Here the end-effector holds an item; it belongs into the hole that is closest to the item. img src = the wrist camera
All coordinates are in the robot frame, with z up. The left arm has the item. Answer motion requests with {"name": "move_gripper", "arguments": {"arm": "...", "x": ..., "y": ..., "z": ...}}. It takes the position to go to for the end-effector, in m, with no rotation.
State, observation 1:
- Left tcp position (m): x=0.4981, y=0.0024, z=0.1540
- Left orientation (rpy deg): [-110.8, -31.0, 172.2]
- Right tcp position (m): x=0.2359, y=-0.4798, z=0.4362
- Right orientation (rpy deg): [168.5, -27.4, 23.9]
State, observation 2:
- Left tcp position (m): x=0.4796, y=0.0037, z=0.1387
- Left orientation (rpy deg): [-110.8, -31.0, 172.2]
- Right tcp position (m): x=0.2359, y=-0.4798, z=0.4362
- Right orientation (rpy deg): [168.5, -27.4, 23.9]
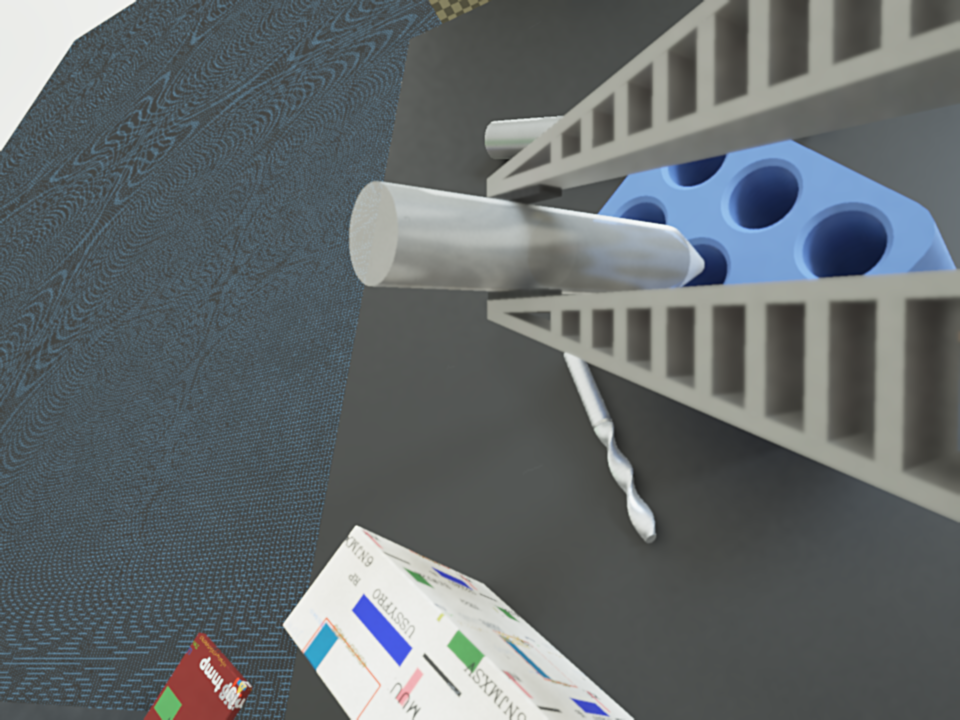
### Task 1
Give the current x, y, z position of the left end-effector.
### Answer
x=0.4796, y=0.0037, z=0.1387

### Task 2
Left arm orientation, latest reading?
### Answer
[-110.8, -31.0, 172.2]
